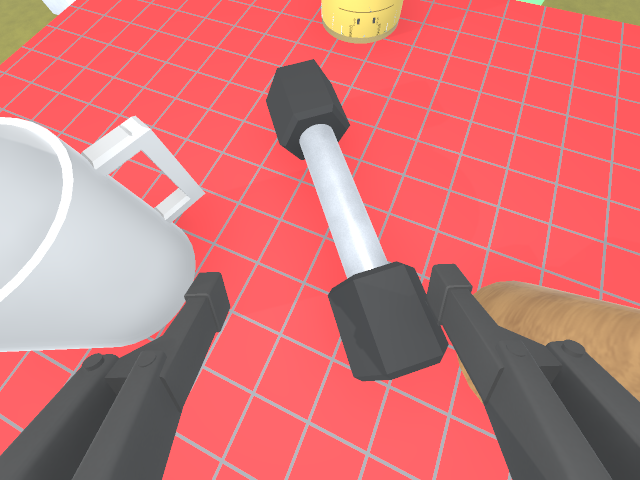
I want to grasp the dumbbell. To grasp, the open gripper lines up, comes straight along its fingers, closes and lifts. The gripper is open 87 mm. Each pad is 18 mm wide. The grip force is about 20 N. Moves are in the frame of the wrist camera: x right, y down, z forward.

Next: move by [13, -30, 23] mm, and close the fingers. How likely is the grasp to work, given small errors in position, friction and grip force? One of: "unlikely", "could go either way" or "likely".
unlikely
